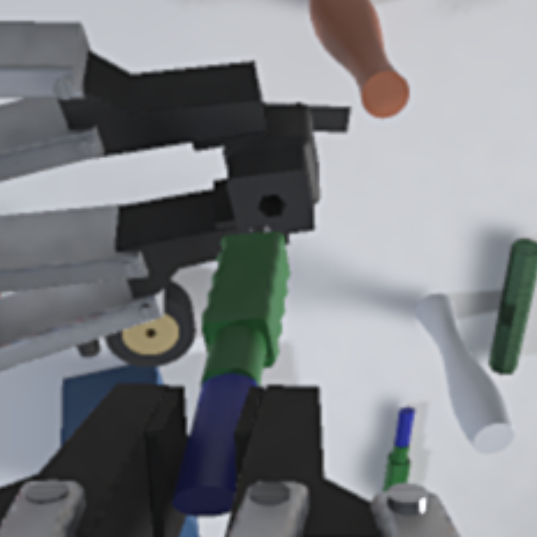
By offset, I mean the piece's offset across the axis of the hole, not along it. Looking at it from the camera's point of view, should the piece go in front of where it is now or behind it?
behind
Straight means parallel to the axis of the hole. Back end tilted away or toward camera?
toward
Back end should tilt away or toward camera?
away
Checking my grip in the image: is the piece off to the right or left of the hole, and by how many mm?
Left, 2.2 mm
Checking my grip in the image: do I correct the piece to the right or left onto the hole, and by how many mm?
Right, 2.2 mm
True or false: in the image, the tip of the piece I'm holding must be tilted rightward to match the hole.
False
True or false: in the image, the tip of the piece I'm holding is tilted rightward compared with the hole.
True
